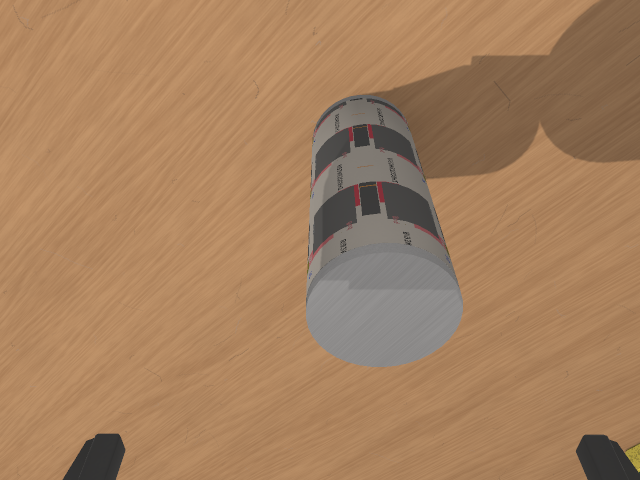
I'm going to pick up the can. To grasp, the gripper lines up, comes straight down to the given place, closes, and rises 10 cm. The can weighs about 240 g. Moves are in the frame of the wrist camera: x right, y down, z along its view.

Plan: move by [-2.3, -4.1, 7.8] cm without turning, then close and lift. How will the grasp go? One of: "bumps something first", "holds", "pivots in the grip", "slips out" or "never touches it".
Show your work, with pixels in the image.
Open fingertips: [138, 258] and [419, 258]
Their height above the table: 10.4 cm
Way in: a finger hits the can at [447, 318].
Answer: bumps something first
